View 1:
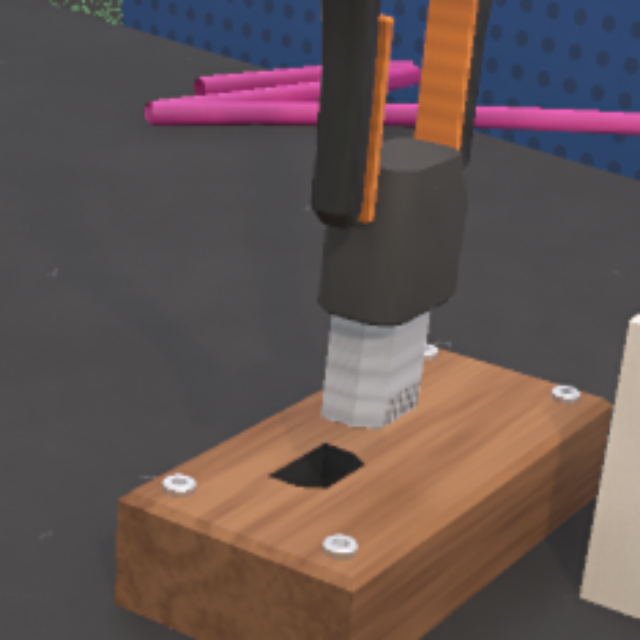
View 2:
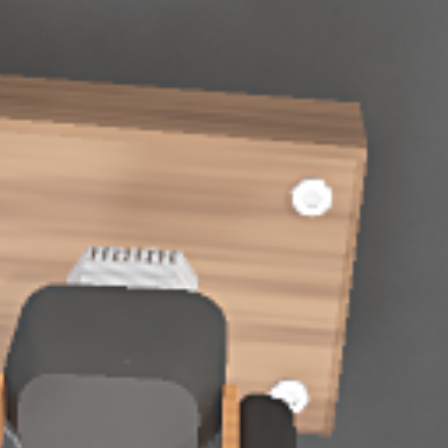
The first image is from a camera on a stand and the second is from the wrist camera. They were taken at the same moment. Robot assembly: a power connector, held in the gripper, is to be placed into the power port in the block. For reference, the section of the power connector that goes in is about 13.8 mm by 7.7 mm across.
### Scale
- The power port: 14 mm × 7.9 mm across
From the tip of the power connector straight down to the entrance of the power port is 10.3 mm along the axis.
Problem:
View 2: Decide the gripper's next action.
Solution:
Twist the power connector 2.9° clockwise, as seen from its rear end. Move the power connector 7 mm to the far side. Then guide it straight in.
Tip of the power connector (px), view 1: x=373, y=410
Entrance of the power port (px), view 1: x=321, y=467
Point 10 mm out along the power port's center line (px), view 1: x=327, y=398
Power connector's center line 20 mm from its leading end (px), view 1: x=392, y=260
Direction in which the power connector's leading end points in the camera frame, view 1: [-0.09, 0.89, 0.45]
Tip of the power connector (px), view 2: x=133, y=281
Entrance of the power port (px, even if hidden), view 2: x=136, y=299
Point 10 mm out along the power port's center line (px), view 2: x=131, y=337
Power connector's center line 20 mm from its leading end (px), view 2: x=118, y=361
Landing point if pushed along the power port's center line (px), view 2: x=137, y=244
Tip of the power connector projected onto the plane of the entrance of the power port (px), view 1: x=365, y=482
